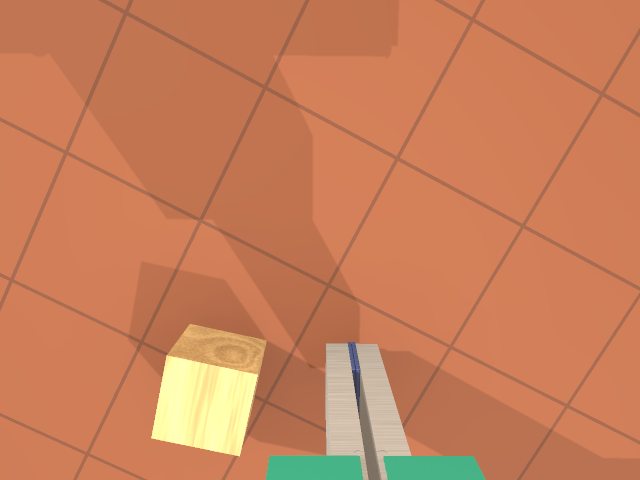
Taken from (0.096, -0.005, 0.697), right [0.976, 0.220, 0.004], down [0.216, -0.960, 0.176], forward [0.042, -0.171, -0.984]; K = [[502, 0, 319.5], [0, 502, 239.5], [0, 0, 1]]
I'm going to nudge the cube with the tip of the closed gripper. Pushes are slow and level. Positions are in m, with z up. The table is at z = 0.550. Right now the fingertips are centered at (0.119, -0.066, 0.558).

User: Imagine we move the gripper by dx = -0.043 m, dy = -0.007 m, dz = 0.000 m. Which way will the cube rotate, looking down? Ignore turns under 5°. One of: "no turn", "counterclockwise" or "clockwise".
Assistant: counterclockwise

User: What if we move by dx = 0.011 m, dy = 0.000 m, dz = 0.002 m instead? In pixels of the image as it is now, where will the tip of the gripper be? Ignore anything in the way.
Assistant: (388, 384)

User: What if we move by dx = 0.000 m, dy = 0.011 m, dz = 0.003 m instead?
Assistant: (359, 343)
